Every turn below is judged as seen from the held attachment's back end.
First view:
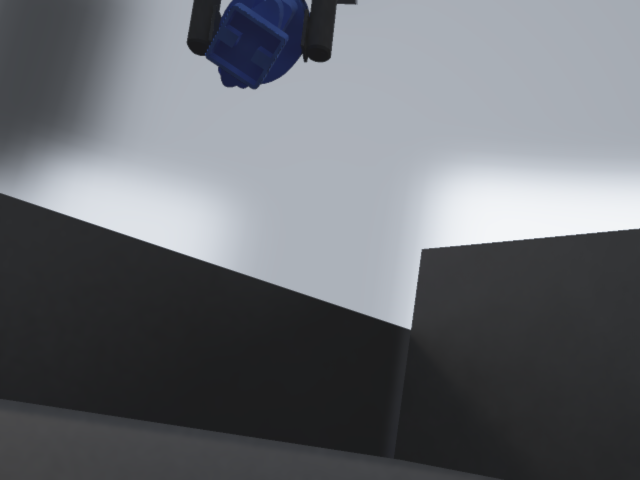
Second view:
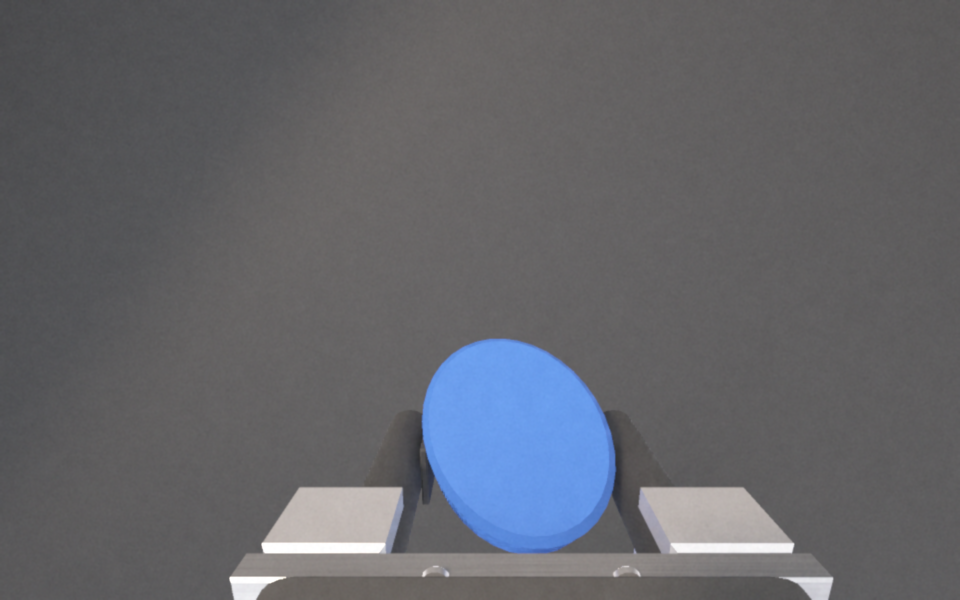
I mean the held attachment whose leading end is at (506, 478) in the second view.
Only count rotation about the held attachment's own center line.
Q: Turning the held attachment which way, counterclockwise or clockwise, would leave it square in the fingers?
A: Clockwise
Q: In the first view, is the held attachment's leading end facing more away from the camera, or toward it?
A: Toward
